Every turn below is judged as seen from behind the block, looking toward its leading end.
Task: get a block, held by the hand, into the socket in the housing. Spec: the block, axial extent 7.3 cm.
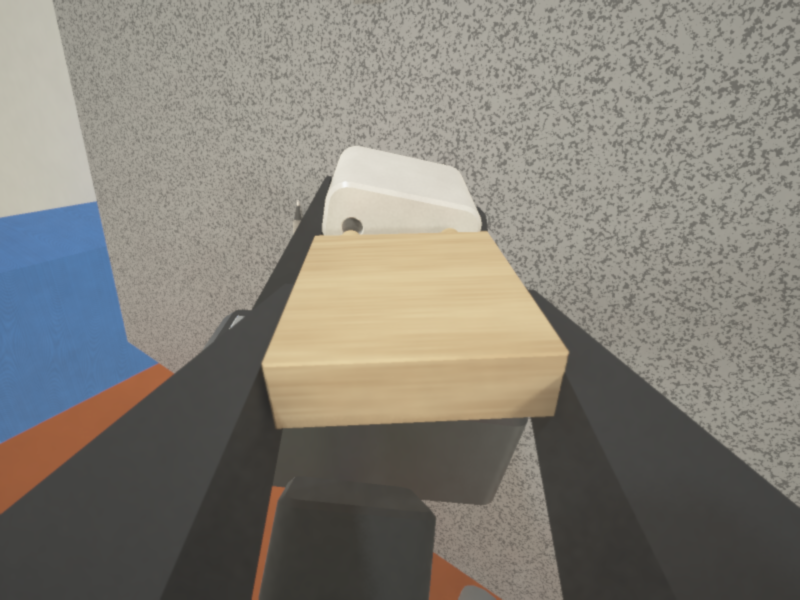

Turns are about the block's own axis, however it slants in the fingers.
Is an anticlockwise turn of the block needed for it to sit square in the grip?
No
